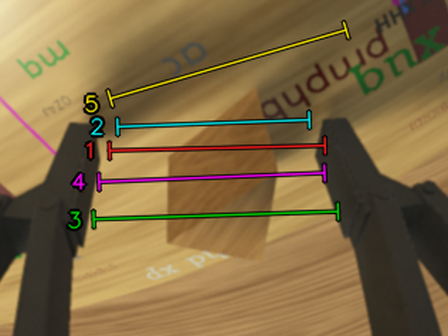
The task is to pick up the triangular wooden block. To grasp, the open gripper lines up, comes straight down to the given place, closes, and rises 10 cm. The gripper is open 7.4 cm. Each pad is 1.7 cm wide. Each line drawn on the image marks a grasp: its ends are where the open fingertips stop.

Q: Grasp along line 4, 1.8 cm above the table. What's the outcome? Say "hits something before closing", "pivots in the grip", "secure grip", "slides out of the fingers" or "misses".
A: secure grip
